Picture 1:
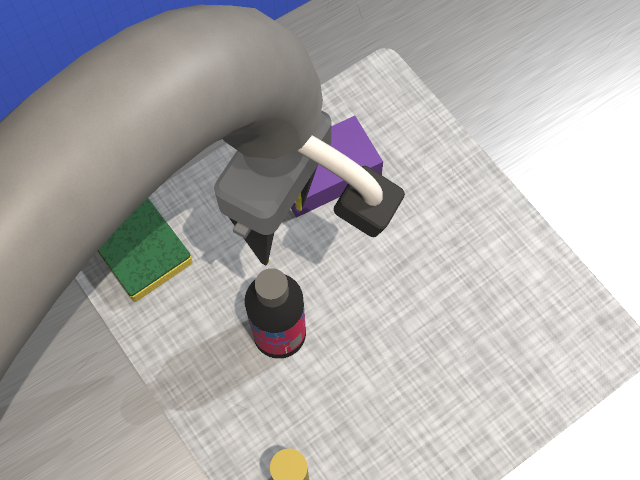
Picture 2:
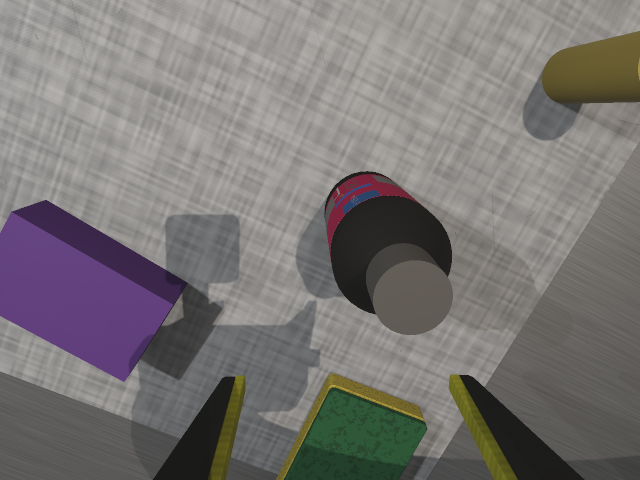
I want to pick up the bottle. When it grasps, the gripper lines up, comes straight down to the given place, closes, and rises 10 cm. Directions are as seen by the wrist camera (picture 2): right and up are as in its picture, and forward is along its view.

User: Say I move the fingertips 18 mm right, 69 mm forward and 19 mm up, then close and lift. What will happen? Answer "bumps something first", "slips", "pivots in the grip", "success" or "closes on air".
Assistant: success

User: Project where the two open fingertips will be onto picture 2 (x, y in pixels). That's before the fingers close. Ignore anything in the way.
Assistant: [318, 280] and [445, 280]

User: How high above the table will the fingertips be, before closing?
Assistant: 121 mm
